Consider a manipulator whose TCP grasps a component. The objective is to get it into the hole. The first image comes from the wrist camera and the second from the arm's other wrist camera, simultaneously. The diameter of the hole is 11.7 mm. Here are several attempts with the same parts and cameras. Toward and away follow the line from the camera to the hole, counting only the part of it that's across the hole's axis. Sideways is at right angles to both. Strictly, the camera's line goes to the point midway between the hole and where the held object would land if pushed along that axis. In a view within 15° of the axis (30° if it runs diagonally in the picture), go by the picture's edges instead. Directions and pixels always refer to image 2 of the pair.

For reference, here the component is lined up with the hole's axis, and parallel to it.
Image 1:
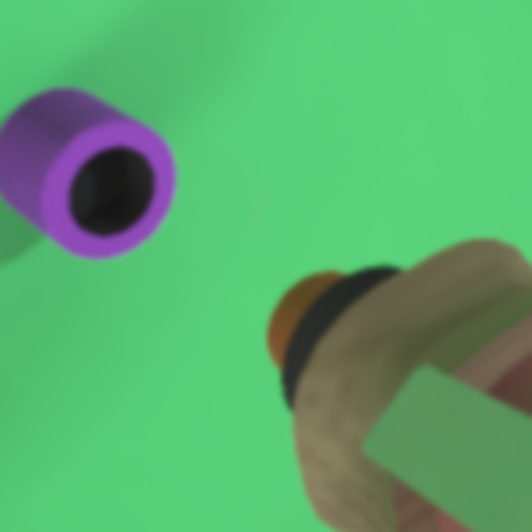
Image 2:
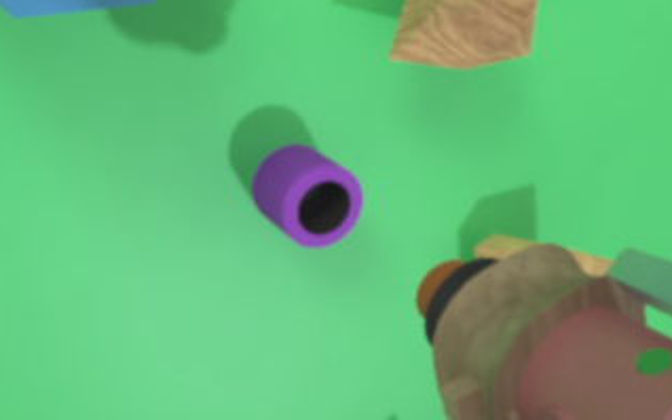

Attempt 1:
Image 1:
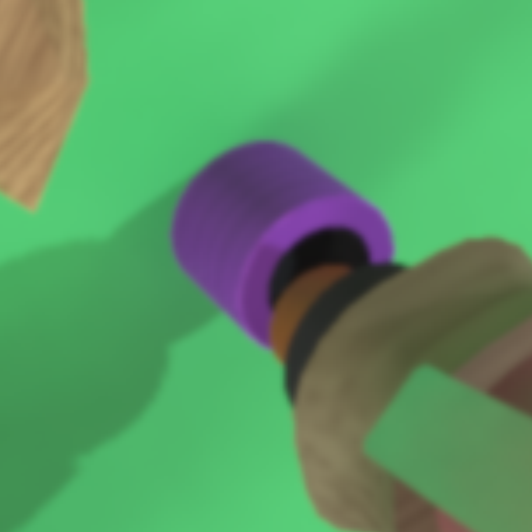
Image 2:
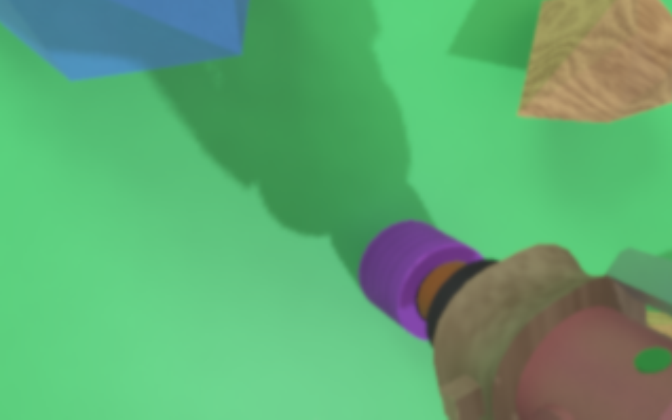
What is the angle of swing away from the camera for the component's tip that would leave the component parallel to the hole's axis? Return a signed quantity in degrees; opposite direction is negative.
+6
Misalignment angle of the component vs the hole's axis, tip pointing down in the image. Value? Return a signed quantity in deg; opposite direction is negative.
0

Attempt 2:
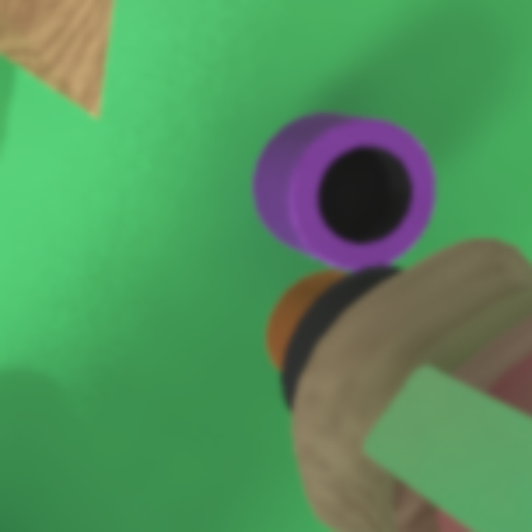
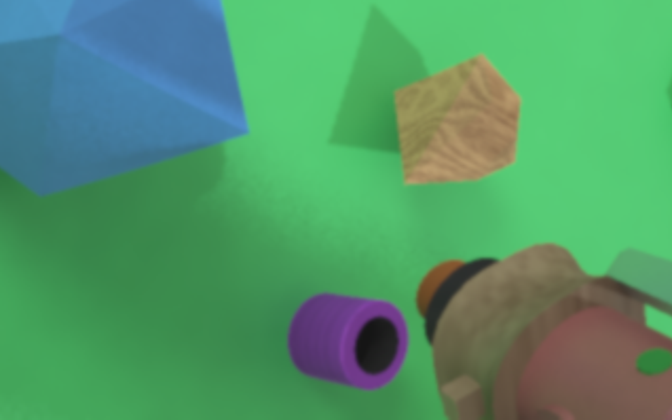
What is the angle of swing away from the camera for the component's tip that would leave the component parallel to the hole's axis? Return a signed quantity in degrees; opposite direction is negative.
-8
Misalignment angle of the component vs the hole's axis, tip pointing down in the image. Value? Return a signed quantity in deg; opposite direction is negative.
-20

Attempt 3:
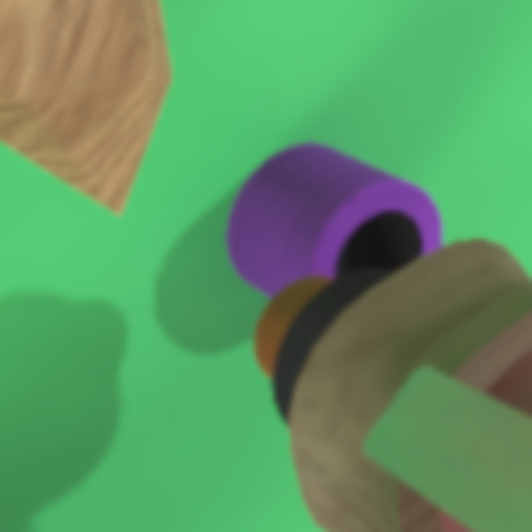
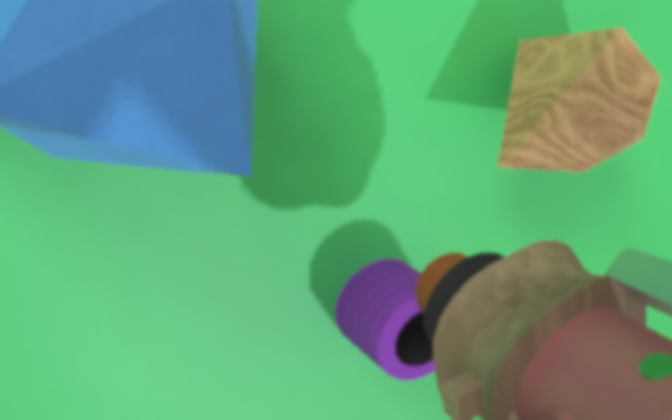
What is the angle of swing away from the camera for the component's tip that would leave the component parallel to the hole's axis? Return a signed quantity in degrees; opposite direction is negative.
+2
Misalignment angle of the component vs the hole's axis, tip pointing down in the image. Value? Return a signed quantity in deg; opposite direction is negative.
-1
